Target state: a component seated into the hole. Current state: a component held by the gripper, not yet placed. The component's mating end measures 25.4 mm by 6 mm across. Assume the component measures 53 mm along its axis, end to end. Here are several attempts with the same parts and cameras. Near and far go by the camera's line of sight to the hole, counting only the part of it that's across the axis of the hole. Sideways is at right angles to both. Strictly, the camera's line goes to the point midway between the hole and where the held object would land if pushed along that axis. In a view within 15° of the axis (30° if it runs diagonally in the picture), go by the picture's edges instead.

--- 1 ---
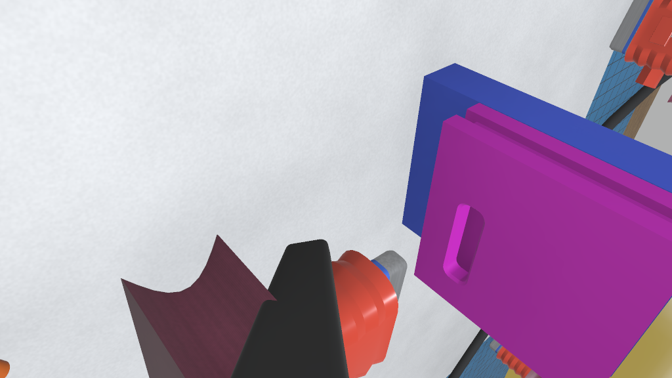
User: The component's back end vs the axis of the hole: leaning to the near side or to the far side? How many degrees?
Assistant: Near side, 3.8 deg
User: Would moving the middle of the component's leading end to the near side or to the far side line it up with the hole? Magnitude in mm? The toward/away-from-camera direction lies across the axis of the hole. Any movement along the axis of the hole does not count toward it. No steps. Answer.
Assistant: Near side, 0.4 mm
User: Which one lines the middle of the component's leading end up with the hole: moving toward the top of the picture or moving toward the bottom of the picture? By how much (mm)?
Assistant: Down, 2.0 mm
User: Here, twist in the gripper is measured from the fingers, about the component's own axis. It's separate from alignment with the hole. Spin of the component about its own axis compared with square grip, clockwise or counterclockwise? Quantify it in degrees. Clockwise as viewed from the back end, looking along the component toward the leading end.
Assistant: Clockwise, 20.1 deg
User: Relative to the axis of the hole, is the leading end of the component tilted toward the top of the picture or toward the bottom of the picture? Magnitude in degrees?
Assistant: Down, 1.6 deg
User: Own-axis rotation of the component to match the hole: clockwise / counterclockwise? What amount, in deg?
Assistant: Counterclockwise, 1.5 deg
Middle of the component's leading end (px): [390, 289]
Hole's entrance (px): [462, 246]
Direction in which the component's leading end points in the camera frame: [0.75, -0.35, 0.56]

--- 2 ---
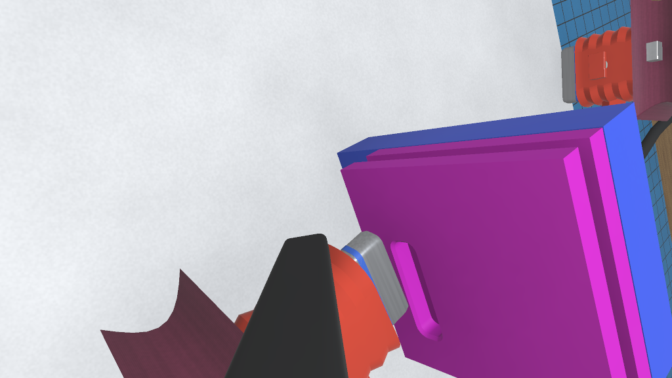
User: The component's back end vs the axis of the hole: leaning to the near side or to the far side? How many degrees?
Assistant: Far side, 12.1 deg
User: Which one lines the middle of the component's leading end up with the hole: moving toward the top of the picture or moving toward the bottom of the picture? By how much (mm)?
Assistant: Down, 8.0 mm
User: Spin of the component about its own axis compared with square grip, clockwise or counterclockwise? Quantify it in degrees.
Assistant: Clockwise, 0.4 deg
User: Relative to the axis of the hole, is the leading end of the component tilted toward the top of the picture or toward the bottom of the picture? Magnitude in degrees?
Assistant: Up, 6.2 deg
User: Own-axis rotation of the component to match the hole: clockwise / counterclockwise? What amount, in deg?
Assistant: Counterclockwise, 13.0 deg
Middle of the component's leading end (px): [387, 270]
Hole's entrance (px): [416, 291]
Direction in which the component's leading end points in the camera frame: [0.71, -0.58, 0.39]
